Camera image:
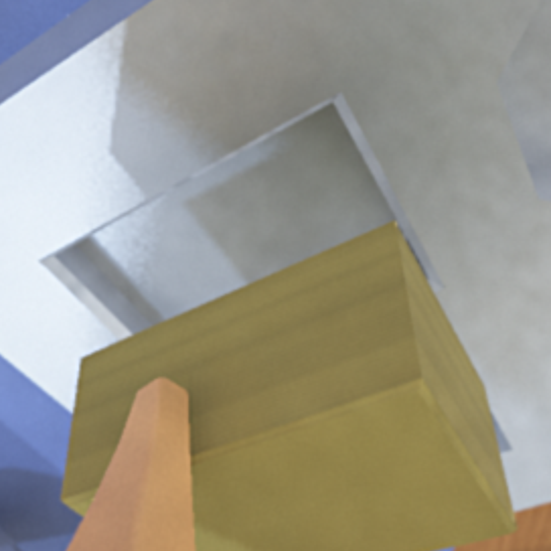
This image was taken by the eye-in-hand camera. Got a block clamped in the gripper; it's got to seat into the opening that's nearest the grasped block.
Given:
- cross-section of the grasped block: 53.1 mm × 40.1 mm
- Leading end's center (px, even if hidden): (283, 367)
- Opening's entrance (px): (244, 274)
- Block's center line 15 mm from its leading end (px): (287, 442)
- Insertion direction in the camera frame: [0.01, -0.81, 0.59]
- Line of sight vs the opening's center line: 42°
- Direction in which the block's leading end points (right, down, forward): [0.04, -0.82, 0.57]
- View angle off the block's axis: 50°
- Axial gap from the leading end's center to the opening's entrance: 26 mm
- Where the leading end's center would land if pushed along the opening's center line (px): (274, 261)
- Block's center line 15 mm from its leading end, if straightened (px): (290, 441)

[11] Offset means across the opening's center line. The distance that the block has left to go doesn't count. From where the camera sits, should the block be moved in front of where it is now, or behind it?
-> behind

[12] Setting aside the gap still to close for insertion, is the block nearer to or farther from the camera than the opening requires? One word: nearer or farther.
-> nearer

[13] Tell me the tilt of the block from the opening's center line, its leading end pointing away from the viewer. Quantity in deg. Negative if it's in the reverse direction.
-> -1

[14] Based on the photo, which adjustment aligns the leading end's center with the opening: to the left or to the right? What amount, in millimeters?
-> 6 mm left

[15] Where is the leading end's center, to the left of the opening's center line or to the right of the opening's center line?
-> Right

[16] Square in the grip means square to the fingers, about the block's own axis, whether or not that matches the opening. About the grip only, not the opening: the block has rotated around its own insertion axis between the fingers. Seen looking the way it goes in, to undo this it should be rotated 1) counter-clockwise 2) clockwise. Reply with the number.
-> 1

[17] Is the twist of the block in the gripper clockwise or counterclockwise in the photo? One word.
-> clockwise

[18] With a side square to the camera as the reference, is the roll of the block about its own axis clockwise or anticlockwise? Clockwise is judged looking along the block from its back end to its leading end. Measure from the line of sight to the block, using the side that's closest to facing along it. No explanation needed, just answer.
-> Anticlockwise
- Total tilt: 2°
